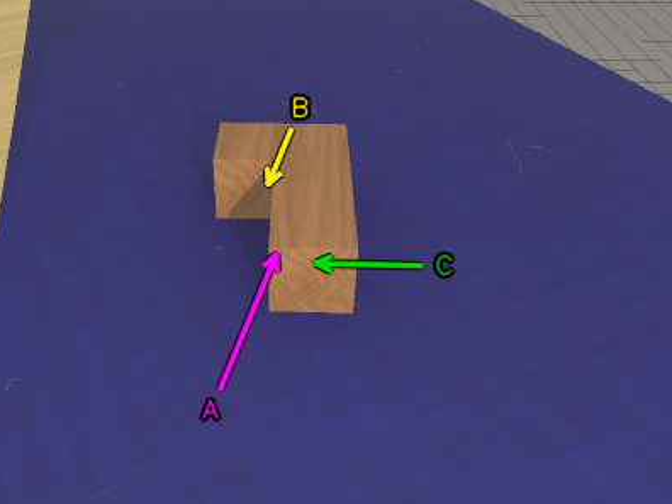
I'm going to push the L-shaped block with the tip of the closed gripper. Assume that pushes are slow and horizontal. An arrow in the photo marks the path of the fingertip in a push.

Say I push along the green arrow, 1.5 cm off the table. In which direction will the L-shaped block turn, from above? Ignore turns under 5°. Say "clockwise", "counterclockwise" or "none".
clockwise
